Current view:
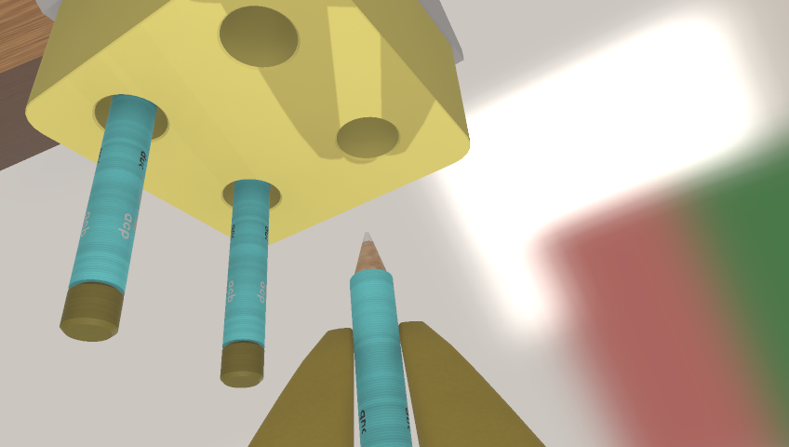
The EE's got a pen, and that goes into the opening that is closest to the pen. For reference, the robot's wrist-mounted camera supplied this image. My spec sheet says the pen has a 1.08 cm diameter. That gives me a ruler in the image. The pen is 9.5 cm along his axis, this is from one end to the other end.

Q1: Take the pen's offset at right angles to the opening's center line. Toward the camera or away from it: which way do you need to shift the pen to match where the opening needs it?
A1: Toward
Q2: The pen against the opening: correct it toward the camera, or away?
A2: toward the camera
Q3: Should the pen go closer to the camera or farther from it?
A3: Closer
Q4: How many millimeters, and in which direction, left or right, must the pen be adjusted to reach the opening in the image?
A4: 2 mm, right
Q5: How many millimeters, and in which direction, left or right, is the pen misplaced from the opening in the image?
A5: 2 mm, left
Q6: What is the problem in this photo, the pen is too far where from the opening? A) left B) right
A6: A
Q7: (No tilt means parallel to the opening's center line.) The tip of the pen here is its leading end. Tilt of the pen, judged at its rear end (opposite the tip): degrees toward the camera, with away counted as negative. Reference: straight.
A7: 4°
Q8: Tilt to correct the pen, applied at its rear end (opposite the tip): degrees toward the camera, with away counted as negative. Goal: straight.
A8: -4°
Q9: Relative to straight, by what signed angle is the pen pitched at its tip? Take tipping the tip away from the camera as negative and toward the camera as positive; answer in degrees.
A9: -4°
